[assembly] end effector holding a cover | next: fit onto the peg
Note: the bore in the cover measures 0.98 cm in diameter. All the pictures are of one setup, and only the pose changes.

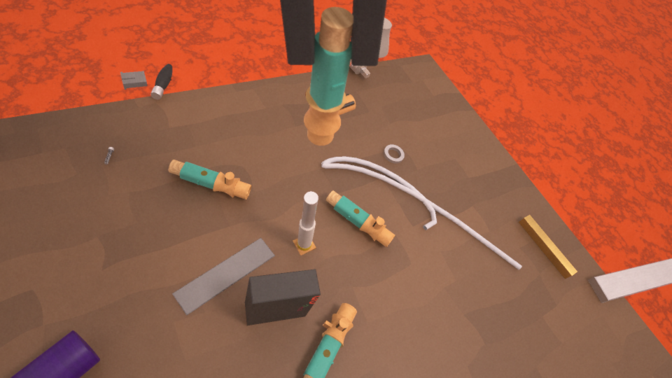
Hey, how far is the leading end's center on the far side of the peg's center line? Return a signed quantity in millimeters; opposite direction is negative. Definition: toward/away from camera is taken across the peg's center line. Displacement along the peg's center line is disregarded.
0.0
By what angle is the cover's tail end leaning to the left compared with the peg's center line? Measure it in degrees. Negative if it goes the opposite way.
0
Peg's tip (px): (311, 197)
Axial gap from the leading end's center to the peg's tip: 69.5 mm

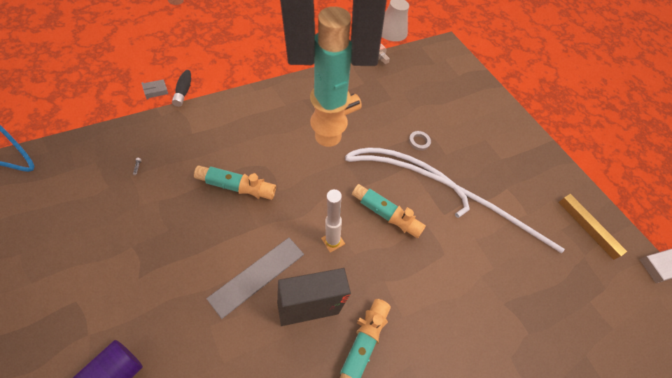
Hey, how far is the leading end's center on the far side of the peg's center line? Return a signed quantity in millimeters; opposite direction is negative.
+3.2
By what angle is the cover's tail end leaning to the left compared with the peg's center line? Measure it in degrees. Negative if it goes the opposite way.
-2
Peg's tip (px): (334, 195)
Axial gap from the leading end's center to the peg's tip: 62.7 mm

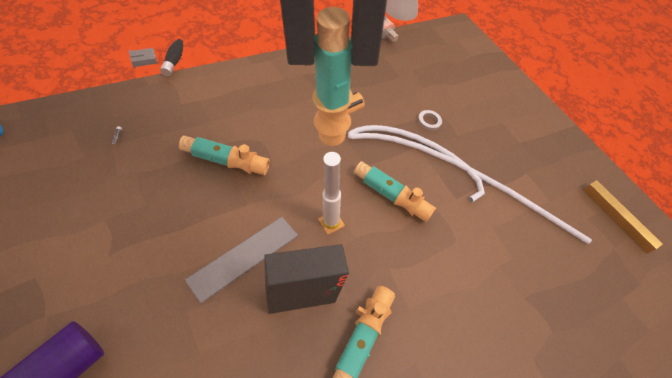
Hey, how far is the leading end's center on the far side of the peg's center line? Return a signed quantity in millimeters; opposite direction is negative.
0.0
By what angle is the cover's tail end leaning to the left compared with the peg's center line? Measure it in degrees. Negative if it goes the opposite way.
0
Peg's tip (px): (332, 158)
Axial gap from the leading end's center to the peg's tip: 21.9 mm

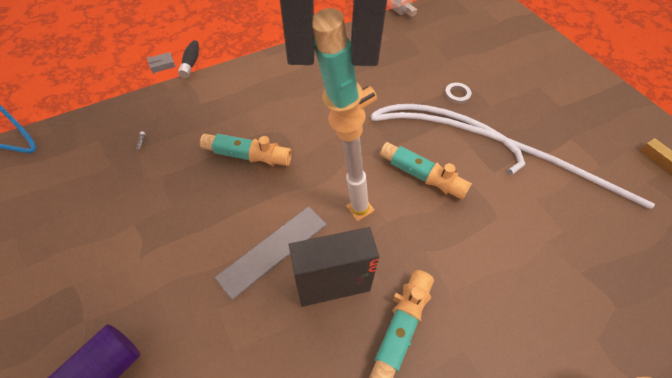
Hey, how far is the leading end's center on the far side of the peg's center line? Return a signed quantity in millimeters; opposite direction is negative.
0.0
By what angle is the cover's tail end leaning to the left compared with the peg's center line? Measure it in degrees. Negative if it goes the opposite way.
+2
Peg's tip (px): (350, 136)
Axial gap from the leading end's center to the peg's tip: 5.3 mm

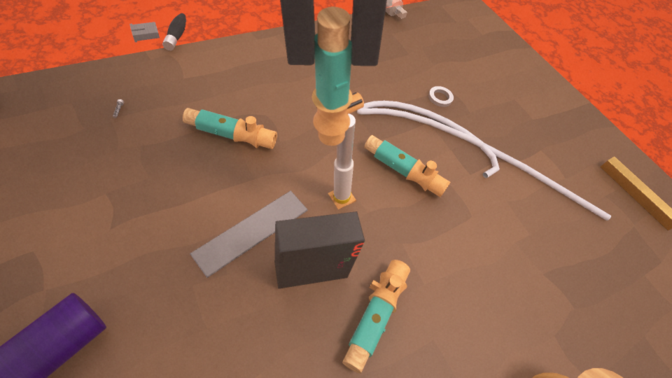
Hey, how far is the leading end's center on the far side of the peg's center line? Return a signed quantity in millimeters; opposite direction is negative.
-11.7
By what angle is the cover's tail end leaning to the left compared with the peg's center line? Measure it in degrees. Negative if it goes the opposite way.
0
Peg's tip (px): (346, 120)
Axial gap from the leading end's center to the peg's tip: 2.4 mm

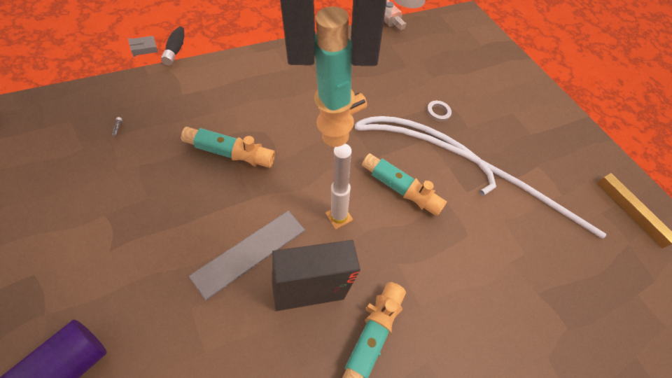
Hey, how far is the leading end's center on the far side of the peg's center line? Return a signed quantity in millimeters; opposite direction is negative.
+0.8
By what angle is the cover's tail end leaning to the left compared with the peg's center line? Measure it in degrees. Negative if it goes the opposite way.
+2
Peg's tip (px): (342, 150)
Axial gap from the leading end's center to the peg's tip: 11.7 mm

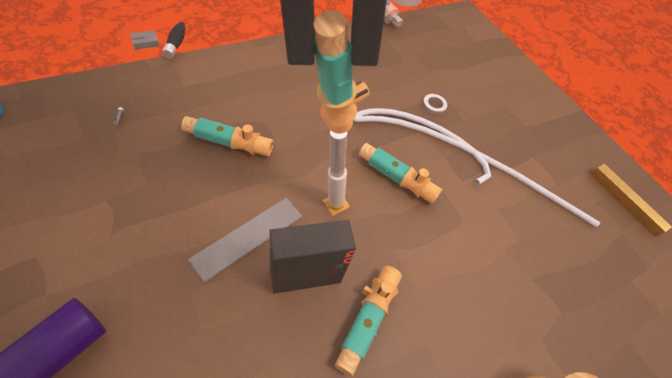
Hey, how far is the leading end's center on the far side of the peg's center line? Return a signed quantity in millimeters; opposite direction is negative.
-2.6
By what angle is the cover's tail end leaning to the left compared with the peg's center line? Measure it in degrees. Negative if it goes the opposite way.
+4
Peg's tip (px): (338, 132)
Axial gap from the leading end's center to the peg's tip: 11.6 mm

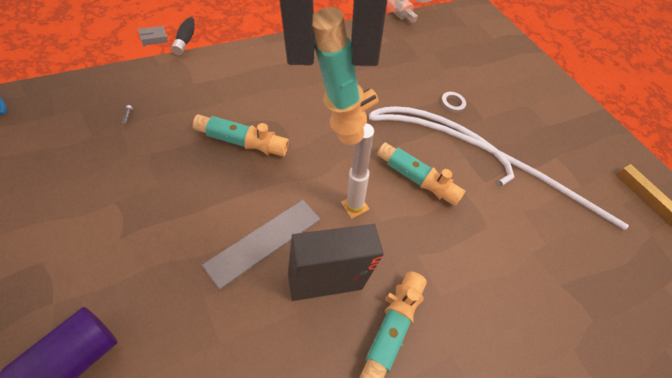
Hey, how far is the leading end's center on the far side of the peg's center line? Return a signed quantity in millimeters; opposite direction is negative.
-4.1
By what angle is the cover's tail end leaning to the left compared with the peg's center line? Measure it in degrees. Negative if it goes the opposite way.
+10
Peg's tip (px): (364, 130)
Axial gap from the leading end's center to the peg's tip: 1.3 mm
